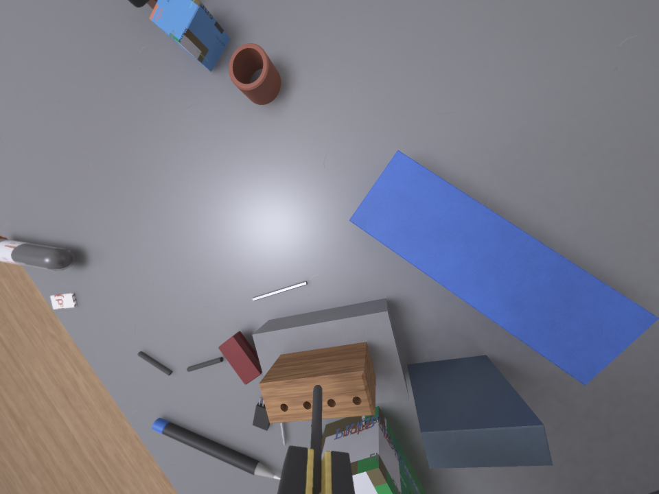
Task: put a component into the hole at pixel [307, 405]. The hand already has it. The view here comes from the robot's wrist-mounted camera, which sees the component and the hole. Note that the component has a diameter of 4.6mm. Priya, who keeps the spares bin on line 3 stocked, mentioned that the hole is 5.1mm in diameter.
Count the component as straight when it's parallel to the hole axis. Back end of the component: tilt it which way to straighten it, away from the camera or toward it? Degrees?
Toward the camera, 12.5°

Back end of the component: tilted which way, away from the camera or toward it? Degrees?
Away from the camera, 12.5°

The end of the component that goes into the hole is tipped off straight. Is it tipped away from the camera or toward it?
toward

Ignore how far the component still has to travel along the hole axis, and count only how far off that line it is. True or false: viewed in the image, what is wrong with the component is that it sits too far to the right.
True

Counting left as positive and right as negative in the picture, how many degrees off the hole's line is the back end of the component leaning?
-17.2°

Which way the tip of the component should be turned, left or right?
It should be turned to the right.

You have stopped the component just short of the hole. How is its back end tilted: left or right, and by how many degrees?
Right, 17.2°

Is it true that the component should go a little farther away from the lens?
Yes
